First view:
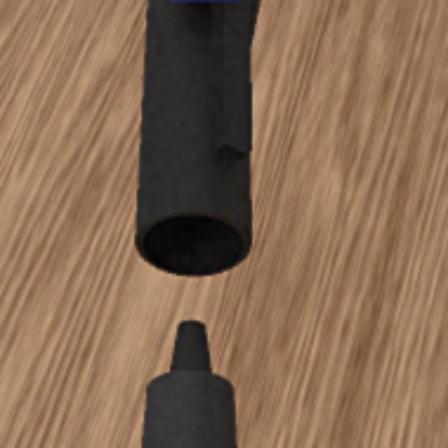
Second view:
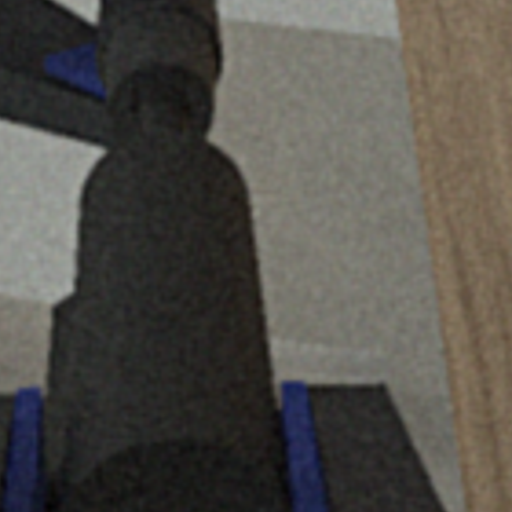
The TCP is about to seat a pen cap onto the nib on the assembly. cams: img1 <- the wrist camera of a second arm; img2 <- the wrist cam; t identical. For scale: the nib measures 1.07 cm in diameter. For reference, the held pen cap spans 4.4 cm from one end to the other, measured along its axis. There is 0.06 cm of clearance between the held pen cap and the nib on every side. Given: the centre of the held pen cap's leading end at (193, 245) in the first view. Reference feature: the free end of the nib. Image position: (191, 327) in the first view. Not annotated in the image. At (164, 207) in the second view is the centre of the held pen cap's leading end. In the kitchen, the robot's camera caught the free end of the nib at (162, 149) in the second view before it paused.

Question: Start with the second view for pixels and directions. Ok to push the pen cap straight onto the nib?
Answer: Yes. It's lined up and straight, so guide it straight on.
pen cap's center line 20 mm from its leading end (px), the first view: (195, 116)
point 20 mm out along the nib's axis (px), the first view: (194, 186)
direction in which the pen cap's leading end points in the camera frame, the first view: [-0.02, 0.83, -0.55]
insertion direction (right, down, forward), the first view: [-0.02, 0.83, -0.55]
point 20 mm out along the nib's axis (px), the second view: (166, 259)
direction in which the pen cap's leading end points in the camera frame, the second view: [-0.01, -0.32, 0.95]
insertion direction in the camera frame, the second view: [-0.01, -0.32, 0.95]
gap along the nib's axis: 11.2 mm
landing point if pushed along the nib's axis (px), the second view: (162, 149)
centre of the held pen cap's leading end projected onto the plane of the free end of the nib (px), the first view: (191, 327)
